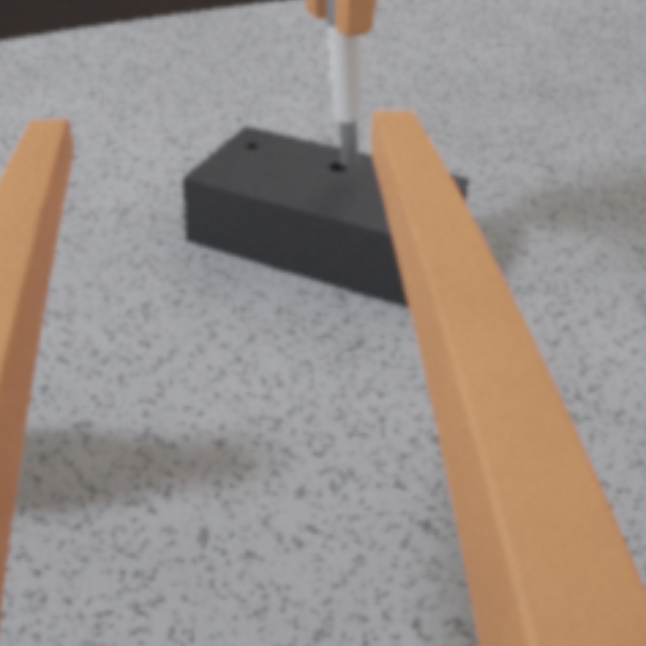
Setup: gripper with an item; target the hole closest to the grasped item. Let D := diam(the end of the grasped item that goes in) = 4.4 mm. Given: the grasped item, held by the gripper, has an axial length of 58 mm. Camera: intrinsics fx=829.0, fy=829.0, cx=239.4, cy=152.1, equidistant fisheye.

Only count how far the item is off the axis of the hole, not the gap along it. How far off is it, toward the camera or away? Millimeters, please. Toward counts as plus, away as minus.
+5.2 mm
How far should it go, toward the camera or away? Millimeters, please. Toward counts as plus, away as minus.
-5.2 mm
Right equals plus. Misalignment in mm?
3.0 mm
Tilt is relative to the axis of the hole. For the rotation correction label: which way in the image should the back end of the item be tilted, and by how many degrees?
Right, 4.6°
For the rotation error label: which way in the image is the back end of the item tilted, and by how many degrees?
Left, 4.6°
